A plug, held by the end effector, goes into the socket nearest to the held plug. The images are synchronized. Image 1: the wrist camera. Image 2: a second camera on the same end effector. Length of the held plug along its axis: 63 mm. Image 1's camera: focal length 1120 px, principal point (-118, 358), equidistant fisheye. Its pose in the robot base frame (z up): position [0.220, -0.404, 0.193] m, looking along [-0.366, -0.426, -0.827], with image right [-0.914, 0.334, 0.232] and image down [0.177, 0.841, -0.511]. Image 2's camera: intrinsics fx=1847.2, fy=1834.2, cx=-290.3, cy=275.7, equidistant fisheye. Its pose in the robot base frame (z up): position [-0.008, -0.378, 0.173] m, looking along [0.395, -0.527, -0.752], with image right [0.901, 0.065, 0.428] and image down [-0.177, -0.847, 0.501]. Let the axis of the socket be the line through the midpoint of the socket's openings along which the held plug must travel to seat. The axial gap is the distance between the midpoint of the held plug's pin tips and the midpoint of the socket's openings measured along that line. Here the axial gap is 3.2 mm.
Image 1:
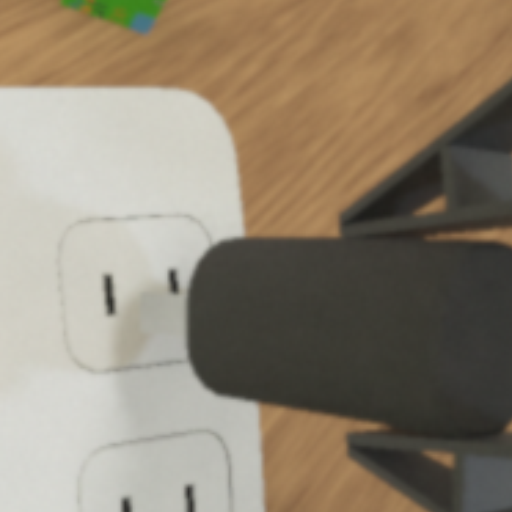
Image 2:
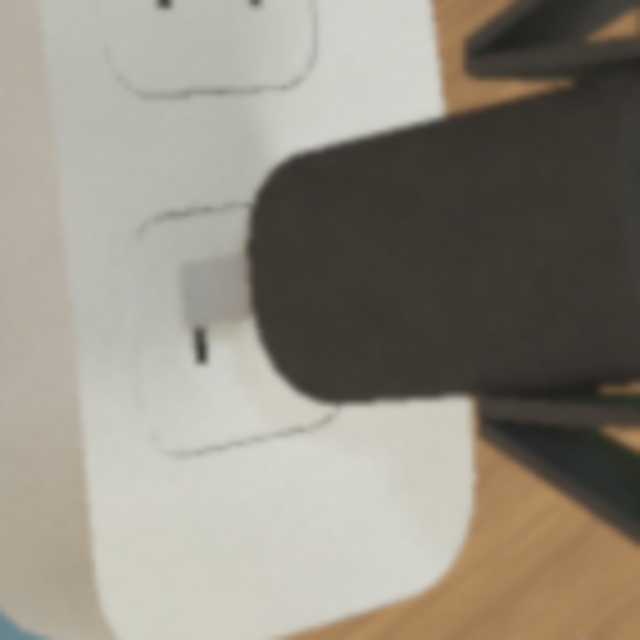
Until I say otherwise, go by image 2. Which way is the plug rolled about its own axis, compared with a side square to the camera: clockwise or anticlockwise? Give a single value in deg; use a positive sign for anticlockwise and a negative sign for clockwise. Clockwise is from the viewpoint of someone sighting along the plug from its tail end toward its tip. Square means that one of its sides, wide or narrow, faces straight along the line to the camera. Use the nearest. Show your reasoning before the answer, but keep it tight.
Across its tip, its midline runs from (234, 261) to (239, 324)
Square to the camera, that would run from (232, 261) to (241, 323)
So it's rolled about 4° clockwise
Answer: -4
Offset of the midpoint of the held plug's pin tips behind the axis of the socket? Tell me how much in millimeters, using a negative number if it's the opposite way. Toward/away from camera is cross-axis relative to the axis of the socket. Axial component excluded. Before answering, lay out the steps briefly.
Image 2: tip at (237, 292), socket at (245, 324)
Image 1: tip at (173, 311), socket at (142, 291)
Let g be the gap along the axis, d the offset away from image 2's camera, and s the offset downward in image 2
s ≈ -3.2 mm
In image 2 it looks -0.8 mm out along the axis: 0.68 g + 0.74 d + 0.01 s = -0.8
In image 1 it looks 4.8 mm out along the axis: 0.54 g - 0.84 d + 0.08 s = 4.8
Solving: g = 3.2 mm, d = -4.0 mm
Answer: -4.0
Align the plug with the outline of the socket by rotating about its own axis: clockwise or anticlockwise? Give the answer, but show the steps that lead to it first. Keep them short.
Across its tip, its midline runs from (234, 261) to (239, 324)
Matched to the socket, that would run from (232, 261) to (241, 323)
So it's rolled about 4° clockwise
Answer: anticlockwise
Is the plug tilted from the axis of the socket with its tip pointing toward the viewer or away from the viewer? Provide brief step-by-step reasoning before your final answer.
If it were straight, the plug would be seen about 42° from end-on
It's seen about 38° from end-on
Its tail end leans 42 - 38 = 4° toward the viewer, so its tip points away from the viewer
Answer: away
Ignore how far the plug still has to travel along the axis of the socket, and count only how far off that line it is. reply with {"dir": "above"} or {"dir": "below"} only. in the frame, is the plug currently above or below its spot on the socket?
{"dir": "above"}
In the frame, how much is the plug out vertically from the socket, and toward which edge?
3.2 mm, toward the top edge
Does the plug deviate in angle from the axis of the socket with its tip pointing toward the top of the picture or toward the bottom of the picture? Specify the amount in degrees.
4 degrees down
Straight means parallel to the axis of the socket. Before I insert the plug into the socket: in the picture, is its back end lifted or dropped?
Lifted
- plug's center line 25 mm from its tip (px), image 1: (280, 320)
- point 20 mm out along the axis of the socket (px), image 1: (214, 286)
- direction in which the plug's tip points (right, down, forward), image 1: [-0.41, -0.09, 0.91]
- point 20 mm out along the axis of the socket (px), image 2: (385, 323)
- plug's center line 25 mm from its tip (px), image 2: (402, 267)
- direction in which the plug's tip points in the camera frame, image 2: [-0.35, 0.10, 0.93]
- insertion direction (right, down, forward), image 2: [-0.44, 0.02, 0.90]
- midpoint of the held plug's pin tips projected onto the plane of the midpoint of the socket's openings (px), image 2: (216, 293)
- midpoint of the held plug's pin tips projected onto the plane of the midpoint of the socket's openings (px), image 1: (162, 311)
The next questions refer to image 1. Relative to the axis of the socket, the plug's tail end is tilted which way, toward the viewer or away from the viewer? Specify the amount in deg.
5 degrees away
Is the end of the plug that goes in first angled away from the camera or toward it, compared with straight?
toward
